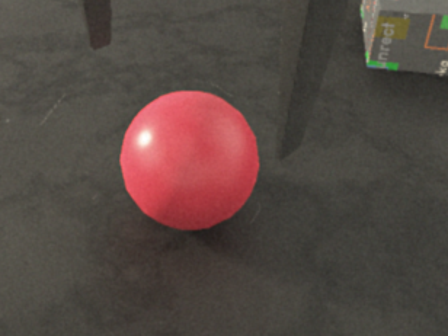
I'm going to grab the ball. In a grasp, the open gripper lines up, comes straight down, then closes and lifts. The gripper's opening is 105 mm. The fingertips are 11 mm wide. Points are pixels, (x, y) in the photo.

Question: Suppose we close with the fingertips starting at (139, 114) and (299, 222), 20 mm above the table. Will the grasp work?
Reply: Yes
